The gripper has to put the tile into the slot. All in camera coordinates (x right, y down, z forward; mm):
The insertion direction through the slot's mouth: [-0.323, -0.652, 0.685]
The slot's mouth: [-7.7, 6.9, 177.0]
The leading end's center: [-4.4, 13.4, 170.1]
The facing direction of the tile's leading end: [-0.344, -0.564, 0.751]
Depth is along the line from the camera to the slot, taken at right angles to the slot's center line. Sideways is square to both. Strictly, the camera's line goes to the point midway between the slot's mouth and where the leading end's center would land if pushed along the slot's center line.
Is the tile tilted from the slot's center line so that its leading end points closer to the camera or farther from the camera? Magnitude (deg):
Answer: farther, 6 degrees

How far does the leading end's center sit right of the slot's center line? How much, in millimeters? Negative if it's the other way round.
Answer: 0.0

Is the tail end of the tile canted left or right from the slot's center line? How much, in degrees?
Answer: right, 3 degrees
